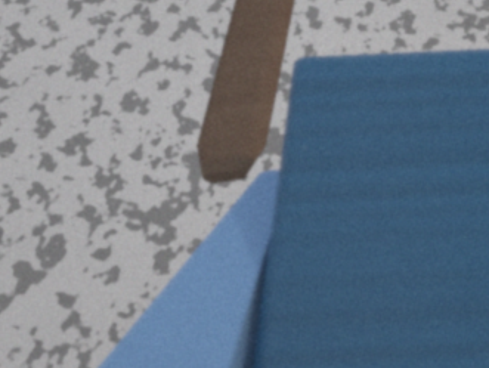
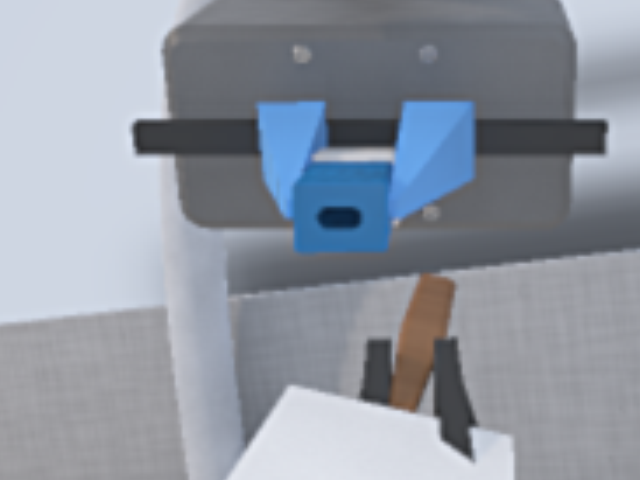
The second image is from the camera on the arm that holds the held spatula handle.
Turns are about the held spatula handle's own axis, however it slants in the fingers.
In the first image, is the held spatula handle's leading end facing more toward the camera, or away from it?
Toward
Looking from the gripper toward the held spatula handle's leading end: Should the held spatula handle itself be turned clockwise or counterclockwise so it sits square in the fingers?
Counterclockwise
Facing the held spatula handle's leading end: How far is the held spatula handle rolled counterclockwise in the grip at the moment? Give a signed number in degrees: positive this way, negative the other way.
13
